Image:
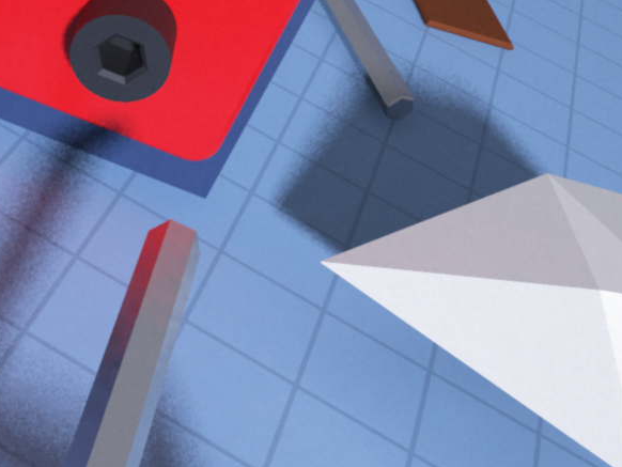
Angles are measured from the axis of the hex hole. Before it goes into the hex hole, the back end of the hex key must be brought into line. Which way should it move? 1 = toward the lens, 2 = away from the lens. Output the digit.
2
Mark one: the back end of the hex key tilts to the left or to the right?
left
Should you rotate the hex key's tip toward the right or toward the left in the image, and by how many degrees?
Toward the left, 6°
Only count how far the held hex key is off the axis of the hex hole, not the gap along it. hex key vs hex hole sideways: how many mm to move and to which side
11.6 mm, left
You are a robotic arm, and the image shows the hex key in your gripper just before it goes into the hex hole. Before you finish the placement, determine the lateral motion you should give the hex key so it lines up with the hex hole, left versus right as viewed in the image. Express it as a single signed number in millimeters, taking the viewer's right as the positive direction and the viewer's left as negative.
-11.6 mm
